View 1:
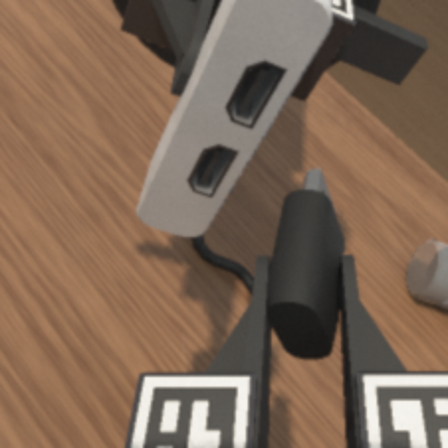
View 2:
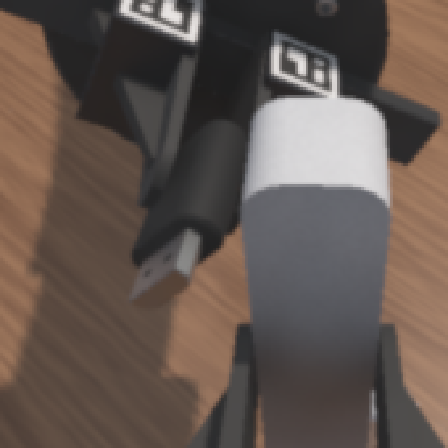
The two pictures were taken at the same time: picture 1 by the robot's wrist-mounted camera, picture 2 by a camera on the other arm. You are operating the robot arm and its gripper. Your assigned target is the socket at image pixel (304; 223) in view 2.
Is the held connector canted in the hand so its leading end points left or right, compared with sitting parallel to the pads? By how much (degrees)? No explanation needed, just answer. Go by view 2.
7° left
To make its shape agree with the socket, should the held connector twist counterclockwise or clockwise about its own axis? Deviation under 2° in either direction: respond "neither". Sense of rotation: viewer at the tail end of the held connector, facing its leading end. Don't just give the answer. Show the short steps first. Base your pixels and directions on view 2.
Across its leading end, its midline runs from [150, 285] to [172, 299]
Matched to the socket, that would run from [148, 291] to [175, 293]
So it's rolled about 42° counterclockwise
Answer: clockwise
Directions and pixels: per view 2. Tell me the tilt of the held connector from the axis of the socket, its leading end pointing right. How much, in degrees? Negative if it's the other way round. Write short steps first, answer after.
Leading end at [161, 292]
30 mm back along its center line: [203, 169]
If it were straight, that would be at [187, 167]
The difference has a component of 16.5 px right
At about 5.29 px/mm, that's 16.5 / 5.29 = 3.1 mm
Its tail end leans asin(3.1 / 30) = 6° that way, so its leading end points left
Answer: -6
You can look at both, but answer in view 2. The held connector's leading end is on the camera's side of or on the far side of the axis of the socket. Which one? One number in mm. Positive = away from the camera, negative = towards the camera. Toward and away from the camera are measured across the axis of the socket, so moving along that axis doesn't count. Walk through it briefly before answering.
View 2: leading end at [161, 292], socket at [304, 223]
View 1: leading end at [319, 191], socket at [252, 94]
Let g be the gap along the axis, d the offset away from view 2's camera, and s the offset to the right in view 2
s ≈ -20.4 mm
In view 2 it looks -12.3 mm out along the axis: 0.73 g - 0.67 d - 0.08 s = -12.3
In view 1 it looks 19.1 mm out along the axis: 0.62 g + 0.78 d - 0.1 s = 19.1
Solving: g = 0.6 mm, d = 21.4 mm
Answer: 21.4
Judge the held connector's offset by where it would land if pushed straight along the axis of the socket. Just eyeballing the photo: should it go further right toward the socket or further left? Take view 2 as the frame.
It should go further right.
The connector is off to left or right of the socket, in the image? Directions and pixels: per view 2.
Left
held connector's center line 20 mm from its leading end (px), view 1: [309, 263]
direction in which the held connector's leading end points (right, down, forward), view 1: [0.13, -0.67, 0.74]
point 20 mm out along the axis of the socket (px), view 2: [308, 134]
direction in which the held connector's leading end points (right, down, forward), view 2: [-0.13, 0.71, -0.69]
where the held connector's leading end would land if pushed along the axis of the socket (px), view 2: [161, 295]
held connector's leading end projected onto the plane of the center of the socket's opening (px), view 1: [319, 189]
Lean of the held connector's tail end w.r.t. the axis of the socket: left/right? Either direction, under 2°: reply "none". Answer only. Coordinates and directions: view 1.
left
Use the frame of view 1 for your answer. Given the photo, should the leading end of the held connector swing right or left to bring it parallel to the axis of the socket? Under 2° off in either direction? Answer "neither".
left
